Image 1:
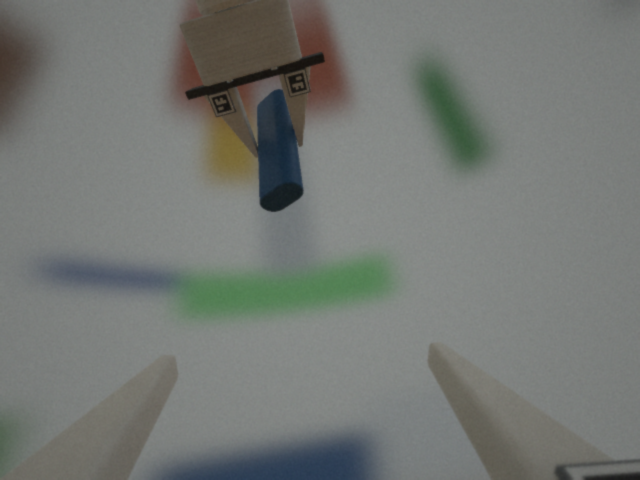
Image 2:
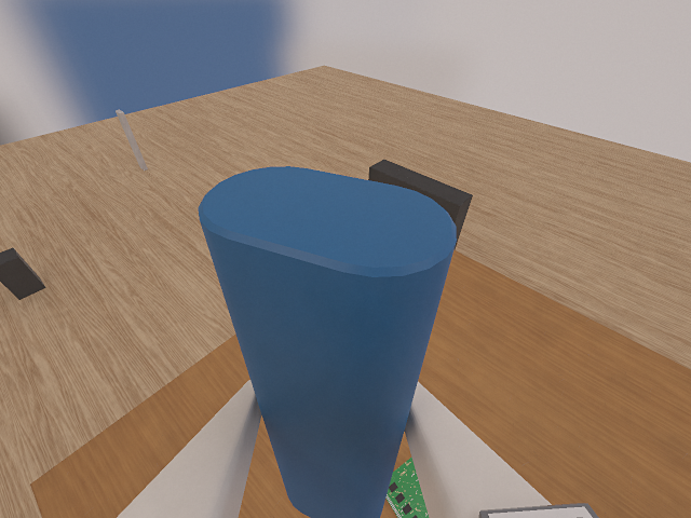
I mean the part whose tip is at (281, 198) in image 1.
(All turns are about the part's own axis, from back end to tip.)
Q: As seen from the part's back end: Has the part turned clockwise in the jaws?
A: yes

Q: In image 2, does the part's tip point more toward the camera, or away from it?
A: away

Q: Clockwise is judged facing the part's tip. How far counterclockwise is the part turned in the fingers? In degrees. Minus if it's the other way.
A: +26

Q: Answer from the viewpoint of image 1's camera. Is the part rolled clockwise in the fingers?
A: no

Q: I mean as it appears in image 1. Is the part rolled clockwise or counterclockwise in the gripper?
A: counterclockwise
